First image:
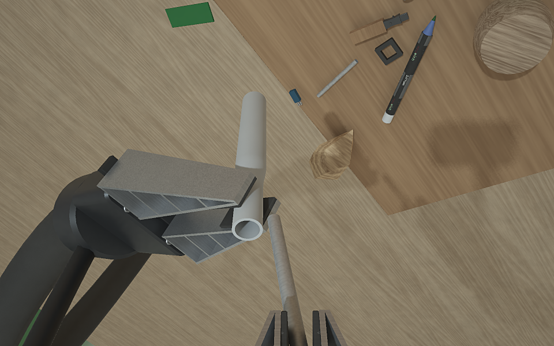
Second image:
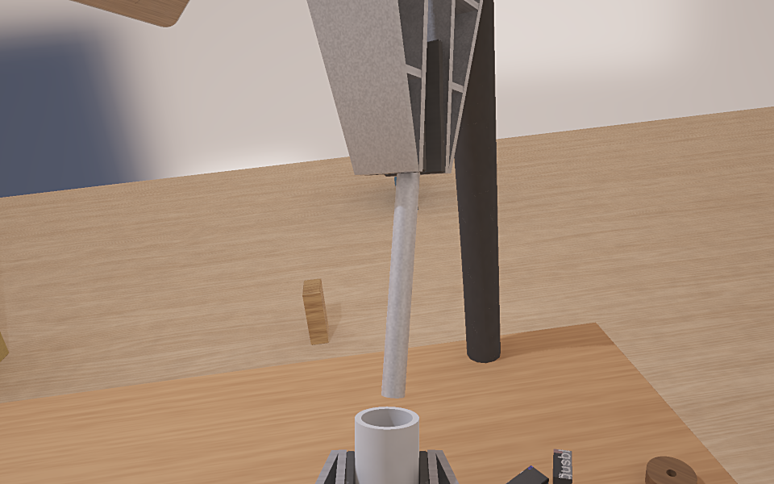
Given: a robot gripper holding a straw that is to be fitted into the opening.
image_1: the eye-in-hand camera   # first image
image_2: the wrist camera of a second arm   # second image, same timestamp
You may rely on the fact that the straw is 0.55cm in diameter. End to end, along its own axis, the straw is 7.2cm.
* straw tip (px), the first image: [273, 218]
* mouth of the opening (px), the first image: [247, 229]
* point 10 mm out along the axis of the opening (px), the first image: [246, 246]
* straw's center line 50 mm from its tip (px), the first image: [294, 324]
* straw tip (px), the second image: [393, 395]
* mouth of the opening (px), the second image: [387, 417]
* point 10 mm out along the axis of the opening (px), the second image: [387, 369]
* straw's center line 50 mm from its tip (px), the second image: [407, 182]
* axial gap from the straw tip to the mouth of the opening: 0.5 mm
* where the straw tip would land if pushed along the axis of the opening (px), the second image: [393, 397]
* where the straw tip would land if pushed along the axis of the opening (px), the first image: [273, 217]
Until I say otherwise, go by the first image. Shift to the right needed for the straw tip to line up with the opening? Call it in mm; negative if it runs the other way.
-11.2
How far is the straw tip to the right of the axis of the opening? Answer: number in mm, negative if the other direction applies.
11.2
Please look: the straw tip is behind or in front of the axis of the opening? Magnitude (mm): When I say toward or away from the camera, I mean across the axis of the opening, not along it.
in front, 7.0 mm
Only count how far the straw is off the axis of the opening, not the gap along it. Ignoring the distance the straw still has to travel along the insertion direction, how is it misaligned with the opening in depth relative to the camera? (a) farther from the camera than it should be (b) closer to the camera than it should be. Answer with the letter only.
b
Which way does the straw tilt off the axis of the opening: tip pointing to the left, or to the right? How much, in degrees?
left, 7°
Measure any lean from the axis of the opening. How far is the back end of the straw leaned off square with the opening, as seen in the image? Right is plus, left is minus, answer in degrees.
7°
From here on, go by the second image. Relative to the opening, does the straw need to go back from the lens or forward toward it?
Forward toward the lens, 13.1 mm.
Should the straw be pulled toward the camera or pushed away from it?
pulled
